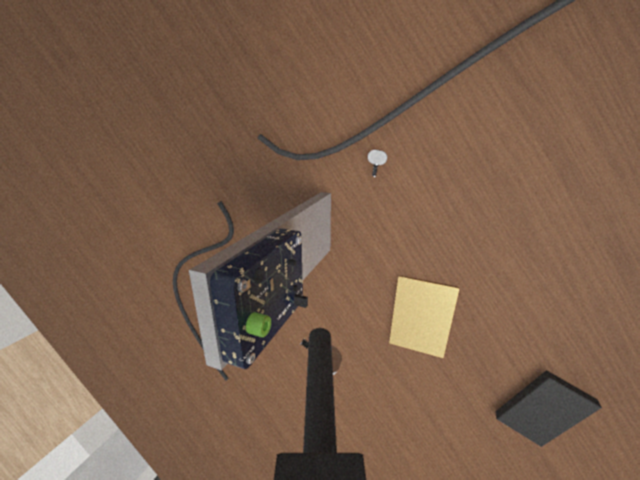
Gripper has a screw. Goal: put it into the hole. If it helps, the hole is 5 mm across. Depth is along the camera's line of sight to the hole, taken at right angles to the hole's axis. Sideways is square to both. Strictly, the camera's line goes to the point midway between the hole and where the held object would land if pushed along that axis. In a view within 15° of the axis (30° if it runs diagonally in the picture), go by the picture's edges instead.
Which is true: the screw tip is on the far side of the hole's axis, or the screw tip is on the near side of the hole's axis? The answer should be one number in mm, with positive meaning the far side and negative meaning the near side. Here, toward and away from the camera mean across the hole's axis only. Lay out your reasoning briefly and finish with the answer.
Tip at (301, 341), hole at (266, 326)
Gap along the axis ≈ 20.2 mm
Pushed straight in, it lands at (264, 330)
Its miss has a component of 0.1 px to the near side
Scale that way ≈ 0.91 px/mm
Offset = 0.1 / 0.91 = 0.1 mm
Answer: -0.1

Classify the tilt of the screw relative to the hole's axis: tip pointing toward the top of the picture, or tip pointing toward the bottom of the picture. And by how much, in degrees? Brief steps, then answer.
Tip at (301, 341)
20 mm back along its center line: (338, 365)
If it were straight, that would be at (342, 352)
The difference has a component of 13.8 px toward the bottom of the picture
At about 2.34 px/mm, that's 13.8 / 2.34 = 5.9 mm
Its tail end leans asin(5.9 / 20) = 17° that way, so its tip points toward the top of the picture
Answer: 17° up

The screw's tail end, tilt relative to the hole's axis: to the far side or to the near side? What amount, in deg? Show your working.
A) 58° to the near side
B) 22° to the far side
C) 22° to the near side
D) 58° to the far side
If it were straight, the screw would be seen about 70° from end-on
It's seen about 92° from end-on
Its tail end leans 92 - 70 = 22° to the far side, so its tip points to the near side
Answer: B
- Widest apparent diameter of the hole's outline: 11 px
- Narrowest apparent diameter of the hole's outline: 4 px
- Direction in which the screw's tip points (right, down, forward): [-0.84, -0.53, 0.10]
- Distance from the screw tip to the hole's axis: 2.0 mm
